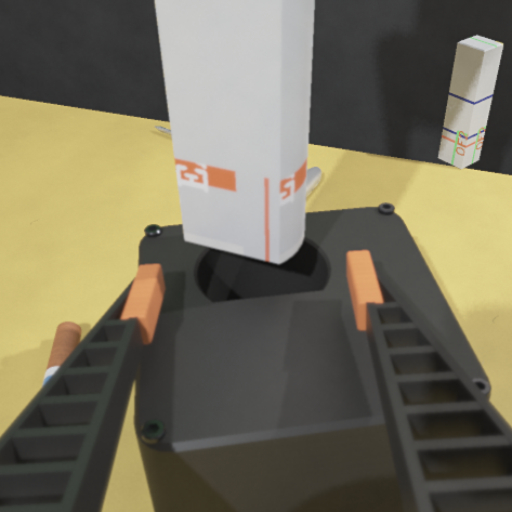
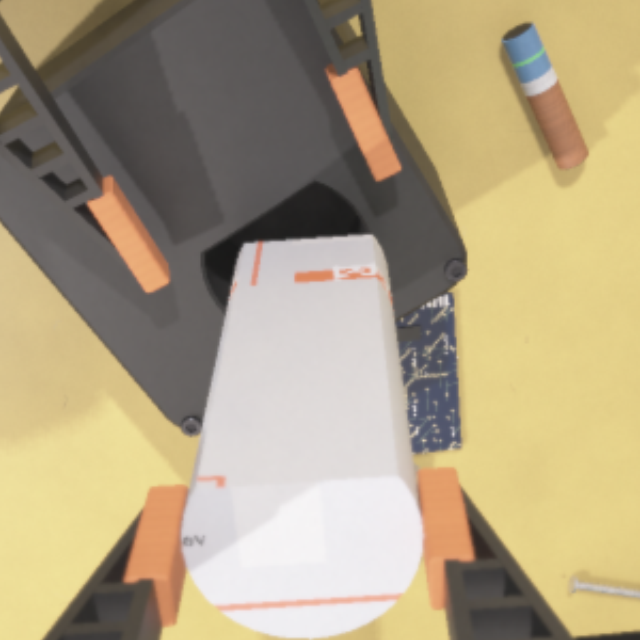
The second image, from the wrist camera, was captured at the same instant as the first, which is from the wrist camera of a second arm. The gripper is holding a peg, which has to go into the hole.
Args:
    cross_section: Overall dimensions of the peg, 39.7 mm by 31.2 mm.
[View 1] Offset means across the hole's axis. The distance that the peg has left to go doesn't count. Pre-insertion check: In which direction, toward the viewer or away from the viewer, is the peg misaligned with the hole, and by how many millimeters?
Away from the viewer, 2.2 mm

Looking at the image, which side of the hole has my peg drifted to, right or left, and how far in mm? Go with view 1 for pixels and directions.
Left, 5.6 mm

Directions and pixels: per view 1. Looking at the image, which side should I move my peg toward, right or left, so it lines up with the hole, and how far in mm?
Right, 5.6 mm

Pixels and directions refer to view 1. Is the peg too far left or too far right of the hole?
left

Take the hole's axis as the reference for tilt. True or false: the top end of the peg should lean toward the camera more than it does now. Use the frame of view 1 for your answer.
False

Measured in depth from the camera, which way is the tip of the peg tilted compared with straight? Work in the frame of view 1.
Away from the camera

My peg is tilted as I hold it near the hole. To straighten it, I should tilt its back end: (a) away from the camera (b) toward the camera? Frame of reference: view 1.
a

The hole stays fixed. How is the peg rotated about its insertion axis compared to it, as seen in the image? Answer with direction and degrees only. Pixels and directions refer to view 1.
clockwise 28 degrees

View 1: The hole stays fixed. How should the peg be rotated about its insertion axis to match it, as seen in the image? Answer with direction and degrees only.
counterclockwise 28 degrees

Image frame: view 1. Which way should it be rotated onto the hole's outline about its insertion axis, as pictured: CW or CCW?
CCW
